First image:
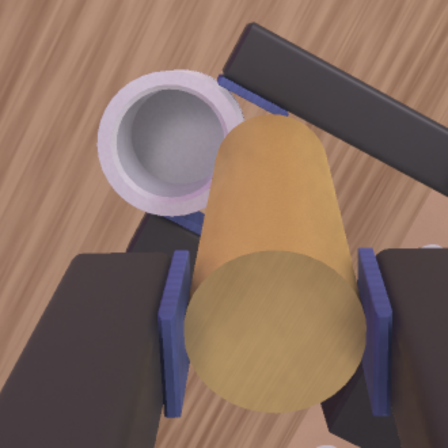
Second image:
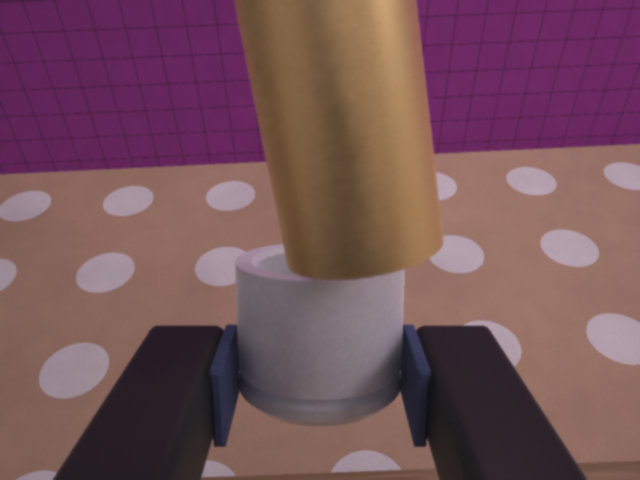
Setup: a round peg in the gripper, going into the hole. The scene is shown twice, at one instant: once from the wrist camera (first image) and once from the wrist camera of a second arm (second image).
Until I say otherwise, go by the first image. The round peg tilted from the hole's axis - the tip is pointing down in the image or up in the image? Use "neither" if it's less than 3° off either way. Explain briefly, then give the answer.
Tip at (271, 168)
50 mm back along its center line: (274, 295)
If it were straight, that would be at (272, 221)
The difference has a component of 75.3 px down in the image
At about 7.66 px/mm, that's 75.3 / 7.66 = 9.8 mm
Its tail end leans asin(9.8 / 50) = 11° that way, so its tip points up in the image
Answer: up
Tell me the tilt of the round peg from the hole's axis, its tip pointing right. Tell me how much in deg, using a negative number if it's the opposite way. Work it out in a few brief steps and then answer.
Tip at (271, 168)
50 mm back along its center line: (274, 295)
If it were straight, that would be at (272, 221)
The difference has a component of 1.9 px right
At about 7.79 px/mm, that's 1.9 / 7.79 = 0.2 mm
Its tail end leans asin(0.2 / 50) = 0° that way
Answer: 0
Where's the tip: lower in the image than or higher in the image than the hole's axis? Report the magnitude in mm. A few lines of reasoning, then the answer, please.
Tip at (271, 168), hole at (169, 144)
Gap along the axis ≈ 6.1 mm
Pushed straight in, it lands at (271, 164)
Its miss has a component of 20.2 px down in the image
Scale that way ≈ 4.99 px/mm
Offset = 20.2 / 4.99 = 4.0 mm
Answer: lower, 4.0 mm
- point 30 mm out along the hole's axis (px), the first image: (146, 163)
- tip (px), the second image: (364, 249)
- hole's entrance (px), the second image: (320, 258)
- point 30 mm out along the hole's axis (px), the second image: (320, 79)
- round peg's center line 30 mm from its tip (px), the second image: (327, 19)
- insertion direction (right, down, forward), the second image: [0.00, 0.98, 0.20]
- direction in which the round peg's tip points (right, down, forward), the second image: [0.17, 0.94, 0.29]
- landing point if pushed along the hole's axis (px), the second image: (363, 291)
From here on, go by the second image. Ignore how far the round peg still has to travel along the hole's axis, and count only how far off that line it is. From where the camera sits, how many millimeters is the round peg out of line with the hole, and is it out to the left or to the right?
6.7 mm, to the right
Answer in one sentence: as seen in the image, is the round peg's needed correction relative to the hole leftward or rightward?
Its needed correction is leftward.
